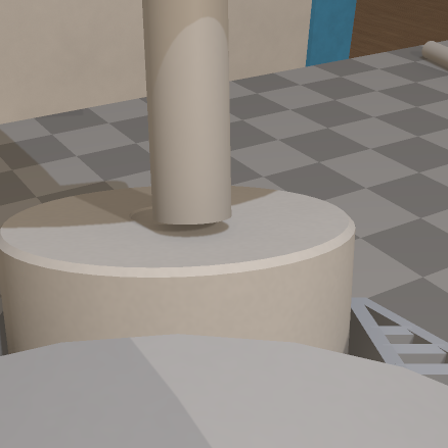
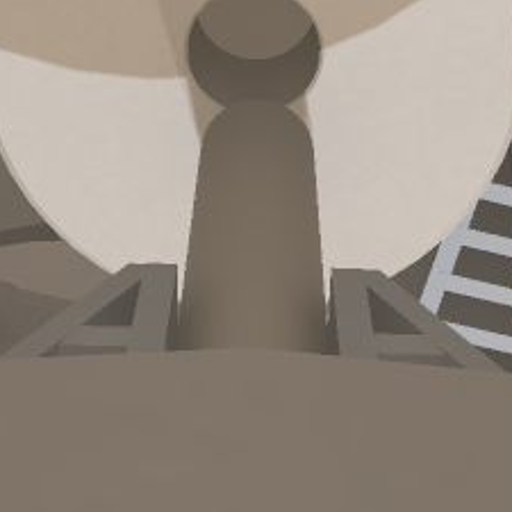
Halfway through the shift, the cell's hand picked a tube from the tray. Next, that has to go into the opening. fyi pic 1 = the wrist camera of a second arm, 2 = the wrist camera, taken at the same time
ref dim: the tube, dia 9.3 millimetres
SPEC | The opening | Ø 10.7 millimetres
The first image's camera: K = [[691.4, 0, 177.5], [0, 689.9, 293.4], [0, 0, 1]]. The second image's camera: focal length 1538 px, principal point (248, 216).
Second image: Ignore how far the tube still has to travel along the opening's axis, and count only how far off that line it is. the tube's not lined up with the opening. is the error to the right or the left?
to the right

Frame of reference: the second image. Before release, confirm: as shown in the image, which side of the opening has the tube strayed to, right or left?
Right

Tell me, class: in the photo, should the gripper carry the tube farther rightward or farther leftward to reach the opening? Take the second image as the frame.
It should carry it farther leftward.

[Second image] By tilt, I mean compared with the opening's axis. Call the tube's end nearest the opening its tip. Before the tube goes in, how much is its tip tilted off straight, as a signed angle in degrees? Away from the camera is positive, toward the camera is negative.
+3°

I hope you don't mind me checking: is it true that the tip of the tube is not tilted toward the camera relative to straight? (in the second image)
Yes

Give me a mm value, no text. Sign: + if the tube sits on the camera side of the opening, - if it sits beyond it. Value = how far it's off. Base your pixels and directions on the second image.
-8.2

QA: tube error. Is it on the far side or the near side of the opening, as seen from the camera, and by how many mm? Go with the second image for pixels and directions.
Far side, 8.2 mm

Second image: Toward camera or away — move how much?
8.2 mm toward the camera.
